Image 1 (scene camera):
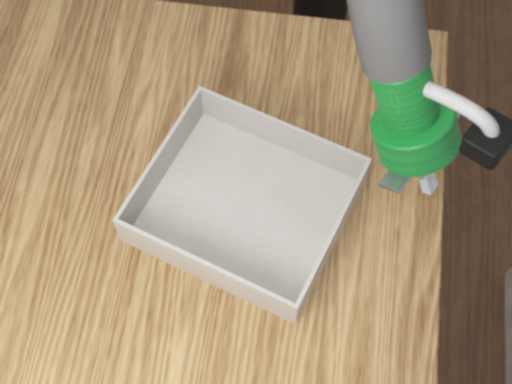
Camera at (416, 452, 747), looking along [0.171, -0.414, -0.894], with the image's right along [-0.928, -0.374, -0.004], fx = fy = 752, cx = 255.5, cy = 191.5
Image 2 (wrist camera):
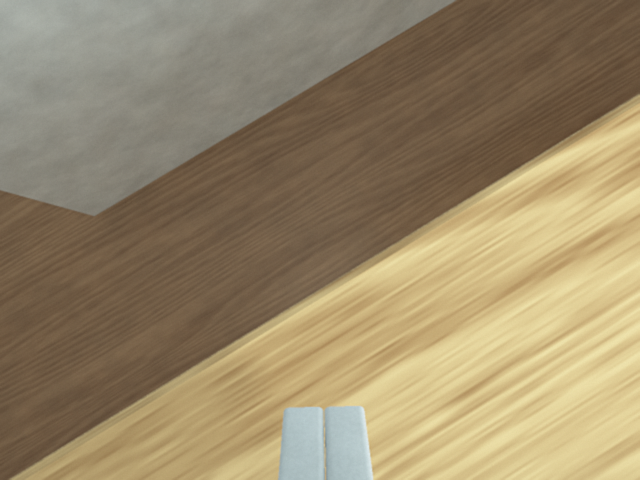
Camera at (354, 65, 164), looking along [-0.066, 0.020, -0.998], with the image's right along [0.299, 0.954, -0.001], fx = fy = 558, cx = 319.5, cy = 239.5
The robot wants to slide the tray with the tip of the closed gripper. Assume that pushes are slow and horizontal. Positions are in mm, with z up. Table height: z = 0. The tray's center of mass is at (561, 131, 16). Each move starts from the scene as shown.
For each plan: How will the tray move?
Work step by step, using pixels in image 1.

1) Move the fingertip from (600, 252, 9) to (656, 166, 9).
Center of mass: (245, 203)
Path: (166, 292) to (152, 203)
Looking along the push, its line passes 98 mm left of the center of mass.
Pushing on the left turns it clockwise.
Answer: It slides, and turns clockwise by about 25° (seen from above).

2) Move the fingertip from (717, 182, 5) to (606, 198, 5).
Center of mass: (245, 203)
Path: (97, 199) to (183, 246)
Looking along the push, its line passes 72 mm right of the center of mass.
Pushing on the right turns it counterclockwise.
Answer: It slides, and turns counterclockwise by about 15° (seen from above).

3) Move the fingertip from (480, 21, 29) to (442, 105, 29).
Center of mass: (245, 203)
Path: (350, 140) to (359, 215)
Looking along the push, its line passes 119 mm left of the center of mass.
Pushing on the left turns it clockwise.
Answer: It slides, and turns clockwise by about 25° (seen from above).
